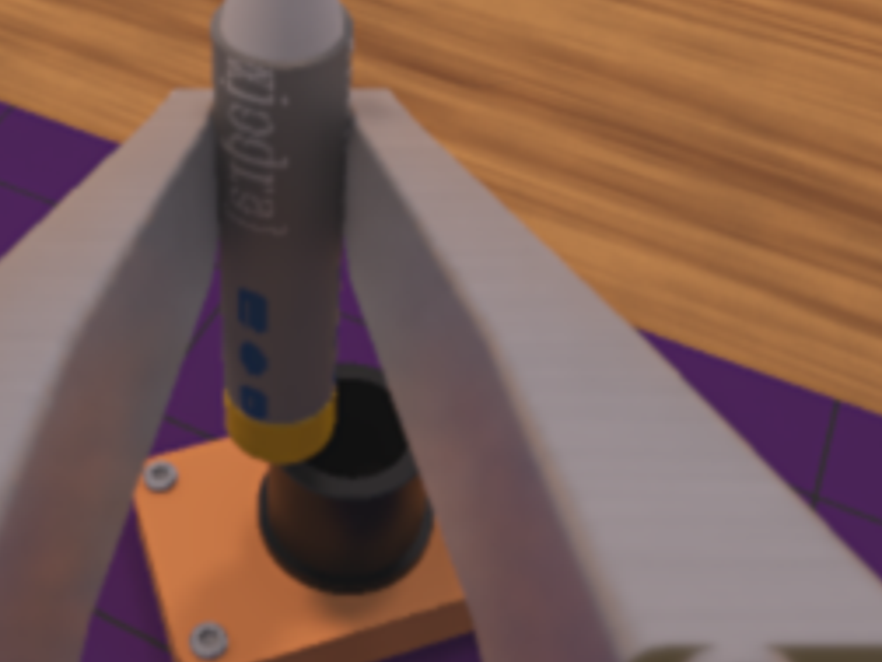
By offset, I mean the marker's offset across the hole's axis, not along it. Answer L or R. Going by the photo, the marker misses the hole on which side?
L
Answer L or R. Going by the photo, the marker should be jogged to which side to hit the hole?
R
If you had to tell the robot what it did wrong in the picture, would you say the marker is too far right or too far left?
I'd say it's too far left.
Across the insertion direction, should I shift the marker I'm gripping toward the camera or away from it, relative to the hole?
I should shift it away from the camera.
